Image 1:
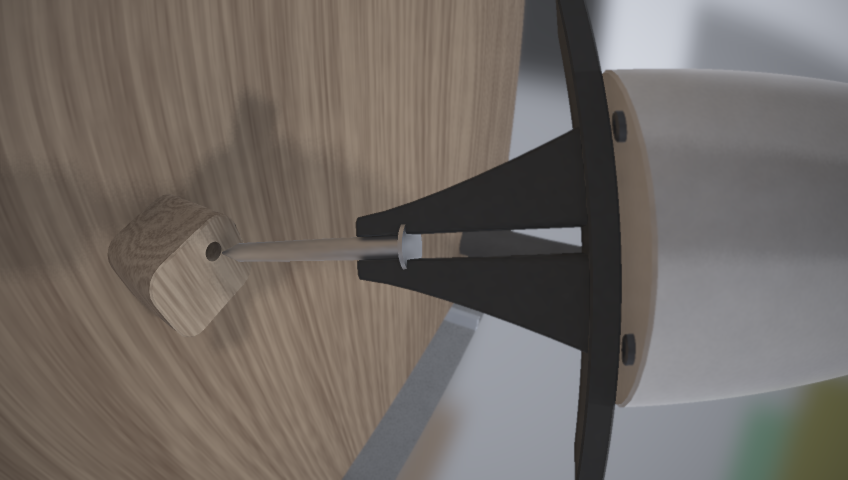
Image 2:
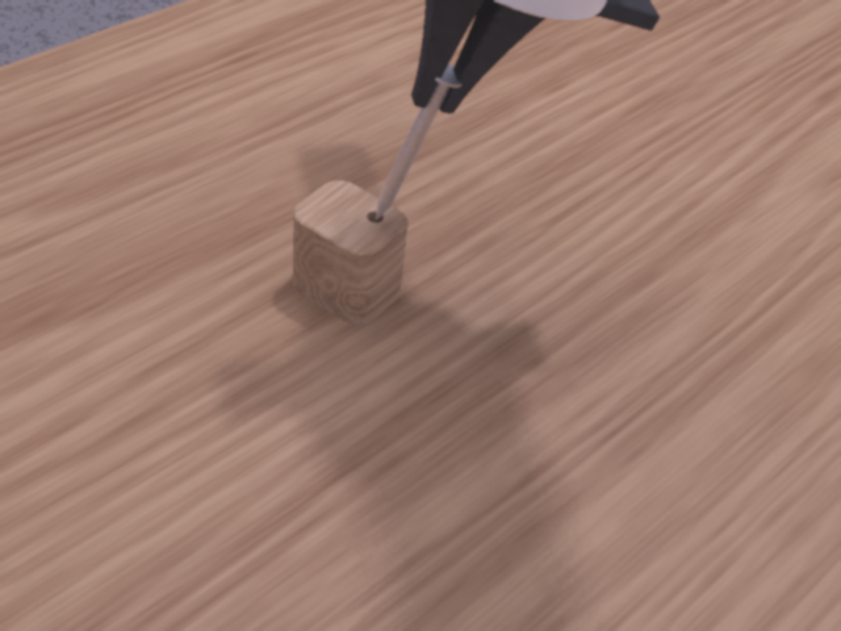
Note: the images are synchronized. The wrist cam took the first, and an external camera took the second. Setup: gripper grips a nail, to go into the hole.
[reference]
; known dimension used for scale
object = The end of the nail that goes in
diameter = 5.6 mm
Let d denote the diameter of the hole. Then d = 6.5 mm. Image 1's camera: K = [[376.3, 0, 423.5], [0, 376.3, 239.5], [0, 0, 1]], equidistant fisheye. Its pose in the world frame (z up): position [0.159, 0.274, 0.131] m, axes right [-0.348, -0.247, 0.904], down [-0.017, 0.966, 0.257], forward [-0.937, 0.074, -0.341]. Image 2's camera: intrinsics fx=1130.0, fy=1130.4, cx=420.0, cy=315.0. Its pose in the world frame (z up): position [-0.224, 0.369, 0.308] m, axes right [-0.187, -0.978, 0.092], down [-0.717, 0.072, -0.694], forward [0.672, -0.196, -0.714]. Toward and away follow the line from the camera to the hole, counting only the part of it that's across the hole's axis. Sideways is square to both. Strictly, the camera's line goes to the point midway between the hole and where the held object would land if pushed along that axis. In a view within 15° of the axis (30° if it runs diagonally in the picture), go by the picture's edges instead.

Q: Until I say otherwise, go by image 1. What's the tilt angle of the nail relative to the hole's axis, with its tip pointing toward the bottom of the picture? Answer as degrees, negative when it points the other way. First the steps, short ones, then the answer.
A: Tip at (222, 253)
50 mm back along its center line: (355, 248)
If it were straight, that would be at (348, 308)
The difference has a component of 56.9 px toward the top of the picture
At about 4.05 px/mm, that's 56.9 / 4.05 = 14.0 mm
Its tail end leans asin(14.0 / 50) = 16° that way, so its tip points toward the bottom of the picture
=> 16
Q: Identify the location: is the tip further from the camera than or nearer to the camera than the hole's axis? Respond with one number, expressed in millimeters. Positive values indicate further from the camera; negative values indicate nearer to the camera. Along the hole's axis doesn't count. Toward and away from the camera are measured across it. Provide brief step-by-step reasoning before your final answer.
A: Image 1: tip at (222, 253), hole at (213, 251)
Image 2: tip at (376, 219), hole at (375, 217)
Let g be the gap along the axis, d the offset away from image 1's camera, and s the offset downward in image 1
s ≈ -0.9 mm
In image 1 it looks 3.0 mm out along the axis: 0.65 g + 0.76 d = 3.0
In image 2 it looks -0.8 mm out along the axis: 0.76 g - 0.65 d + 0.08 s = -0.8
Solving: g = 1.4 mm, d = 2.8 mm
=> 2.8
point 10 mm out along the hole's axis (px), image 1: (232, 260)
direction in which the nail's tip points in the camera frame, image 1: [-0.94, 0.04, 0.34]
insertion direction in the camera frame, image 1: [-0.90, -0.26, 0.34]
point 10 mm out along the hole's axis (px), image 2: (376, 195)
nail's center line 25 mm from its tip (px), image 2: (401, 166)
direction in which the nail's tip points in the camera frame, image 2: [-0.38, 0.68, 0.63]
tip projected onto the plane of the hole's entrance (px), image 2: (376, 222)
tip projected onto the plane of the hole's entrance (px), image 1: (220, 251)
